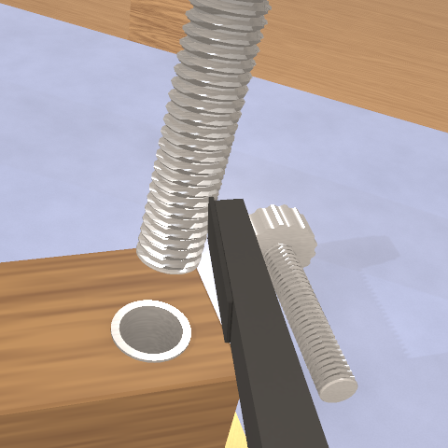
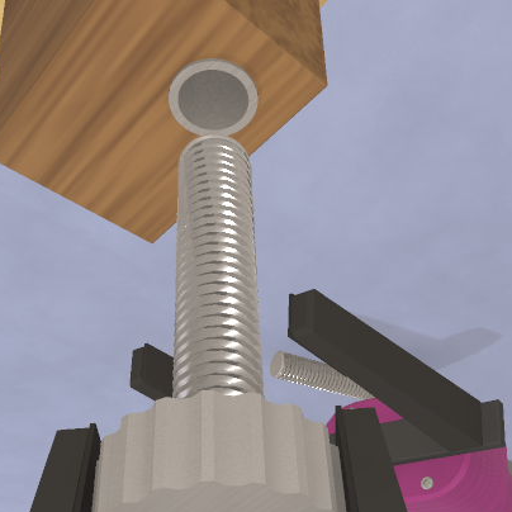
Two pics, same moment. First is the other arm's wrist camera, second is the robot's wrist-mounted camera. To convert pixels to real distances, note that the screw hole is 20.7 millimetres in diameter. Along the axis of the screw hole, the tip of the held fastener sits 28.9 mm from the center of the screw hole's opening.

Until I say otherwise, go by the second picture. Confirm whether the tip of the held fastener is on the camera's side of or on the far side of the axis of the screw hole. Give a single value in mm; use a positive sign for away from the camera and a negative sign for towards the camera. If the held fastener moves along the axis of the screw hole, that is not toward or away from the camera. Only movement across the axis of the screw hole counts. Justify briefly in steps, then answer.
The second picture: tip at (214, 165), screw hole at (213, 101)
The first picture: tip at (167, 256), screw hole at (151, 329)
Let g be the gap along the axis, d the offset away from the second picture's camera, and s the offset to the right in the second picture
s ≈ 0.1 mm
In the second picture it looks 15.6 mm out along the axis: 0.65 g + 0.76 d = 15.6
In the first picture it looks 21.9 mm out along the axis: 0.67 g - 0.64 d - 0.37 s = 21.9
Solving: g = 28.8 mm, d = -4.1 mm
Final answer: -4.1
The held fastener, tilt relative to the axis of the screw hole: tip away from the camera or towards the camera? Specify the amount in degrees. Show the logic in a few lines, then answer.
Tip at (214, 165)
50 mm back along its center line: (216, 292)
If it were straight, that would be at (217, 318)
The difference has a component of 23.2 px towards the camera
At about 2.52 px/mm, that's 23.2 / 2.52 = 9.2 mm
Its rear end leans asin(9.2 / 50) = 11° that way, so its tip points away from the camera
Final answer: 11 degrees away
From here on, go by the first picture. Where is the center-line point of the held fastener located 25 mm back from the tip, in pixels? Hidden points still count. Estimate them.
(185, 182)
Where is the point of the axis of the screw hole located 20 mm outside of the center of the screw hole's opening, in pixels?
(156, 285)
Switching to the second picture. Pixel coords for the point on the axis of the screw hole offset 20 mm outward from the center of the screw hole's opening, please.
(214, 152)
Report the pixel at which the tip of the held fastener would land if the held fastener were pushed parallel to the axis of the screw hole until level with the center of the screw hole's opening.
(213, 89)
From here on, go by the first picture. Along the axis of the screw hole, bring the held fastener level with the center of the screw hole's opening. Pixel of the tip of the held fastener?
(158, 322)
